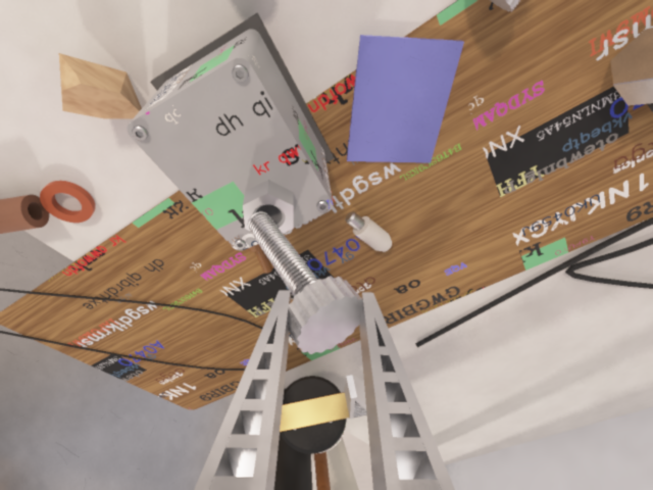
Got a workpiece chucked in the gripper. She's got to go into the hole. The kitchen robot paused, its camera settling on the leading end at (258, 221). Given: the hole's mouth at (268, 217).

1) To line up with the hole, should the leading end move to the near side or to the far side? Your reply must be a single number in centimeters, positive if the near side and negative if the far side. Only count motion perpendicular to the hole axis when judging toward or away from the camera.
-0.05
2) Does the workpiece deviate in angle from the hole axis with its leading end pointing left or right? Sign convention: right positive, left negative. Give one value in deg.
-25
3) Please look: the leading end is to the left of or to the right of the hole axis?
left
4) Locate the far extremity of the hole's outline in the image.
(267, 227)
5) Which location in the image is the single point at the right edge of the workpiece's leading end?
(269, 220)
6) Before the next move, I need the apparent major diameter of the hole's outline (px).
27 px
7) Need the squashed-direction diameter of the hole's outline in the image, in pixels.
22 px
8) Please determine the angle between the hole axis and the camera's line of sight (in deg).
36°
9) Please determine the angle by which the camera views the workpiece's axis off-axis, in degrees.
40°
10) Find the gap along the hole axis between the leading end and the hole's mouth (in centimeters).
0.51 cm
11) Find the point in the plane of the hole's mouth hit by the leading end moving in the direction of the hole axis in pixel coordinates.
(259, 215)
